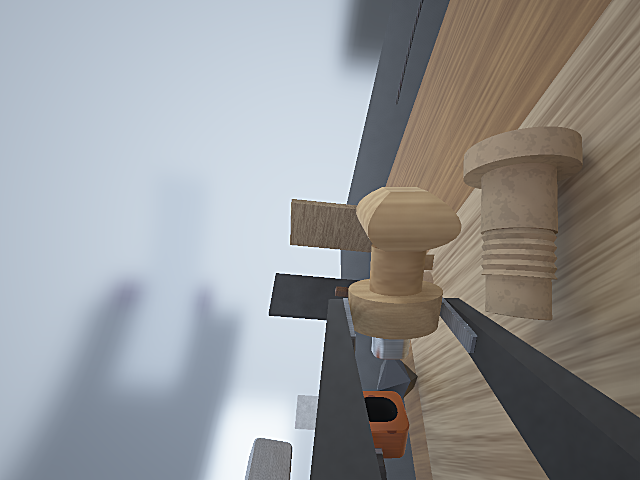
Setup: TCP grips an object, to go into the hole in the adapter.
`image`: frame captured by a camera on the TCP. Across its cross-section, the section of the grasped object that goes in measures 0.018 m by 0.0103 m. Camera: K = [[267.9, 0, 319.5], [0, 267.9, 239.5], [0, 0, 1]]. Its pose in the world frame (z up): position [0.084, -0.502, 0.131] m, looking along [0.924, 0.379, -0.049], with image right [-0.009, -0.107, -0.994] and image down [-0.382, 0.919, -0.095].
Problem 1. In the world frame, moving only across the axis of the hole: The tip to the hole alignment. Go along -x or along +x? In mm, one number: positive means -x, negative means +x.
10.2
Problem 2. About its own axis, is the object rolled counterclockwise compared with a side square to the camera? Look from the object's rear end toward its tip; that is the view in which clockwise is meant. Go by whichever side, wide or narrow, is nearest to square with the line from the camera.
yes
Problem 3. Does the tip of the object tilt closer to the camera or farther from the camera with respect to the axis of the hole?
closer
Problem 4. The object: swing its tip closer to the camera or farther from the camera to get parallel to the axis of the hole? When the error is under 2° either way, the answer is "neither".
farther
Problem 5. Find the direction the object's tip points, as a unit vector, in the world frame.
[-0.07, 0.99, -0.12]
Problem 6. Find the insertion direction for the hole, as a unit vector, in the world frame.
[-0.01, 0.99, -0.12]
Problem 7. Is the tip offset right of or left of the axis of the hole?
right
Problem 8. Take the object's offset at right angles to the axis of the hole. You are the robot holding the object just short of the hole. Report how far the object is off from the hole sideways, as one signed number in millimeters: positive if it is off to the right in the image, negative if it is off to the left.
+3.3 mm
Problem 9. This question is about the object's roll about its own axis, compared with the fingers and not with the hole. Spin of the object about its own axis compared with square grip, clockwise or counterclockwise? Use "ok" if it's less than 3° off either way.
ok
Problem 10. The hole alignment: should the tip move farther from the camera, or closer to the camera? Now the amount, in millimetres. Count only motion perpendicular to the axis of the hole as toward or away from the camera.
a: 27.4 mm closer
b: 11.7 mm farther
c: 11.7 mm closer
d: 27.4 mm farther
c
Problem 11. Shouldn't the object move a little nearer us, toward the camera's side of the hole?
Yes
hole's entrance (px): (376,408)
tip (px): (389,352)
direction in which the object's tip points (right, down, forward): [0.01, 0.95, 0.32]
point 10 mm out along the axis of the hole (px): (378,394)
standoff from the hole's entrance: 26.5 mm
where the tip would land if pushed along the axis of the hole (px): (385,390)
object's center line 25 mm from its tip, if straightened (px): (394,310)
